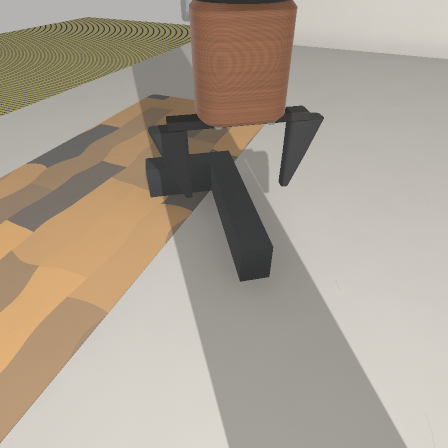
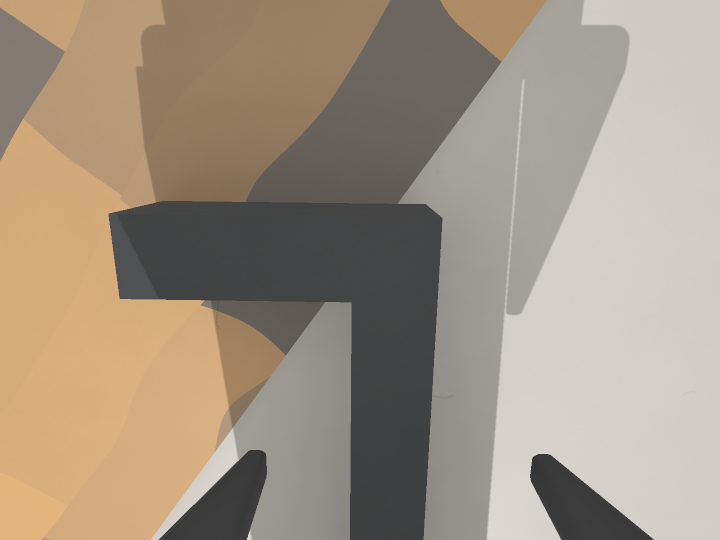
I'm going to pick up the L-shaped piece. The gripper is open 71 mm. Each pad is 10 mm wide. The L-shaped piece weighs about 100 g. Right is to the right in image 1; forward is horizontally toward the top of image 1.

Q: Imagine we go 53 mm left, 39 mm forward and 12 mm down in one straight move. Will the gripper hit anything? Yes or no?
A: Yes
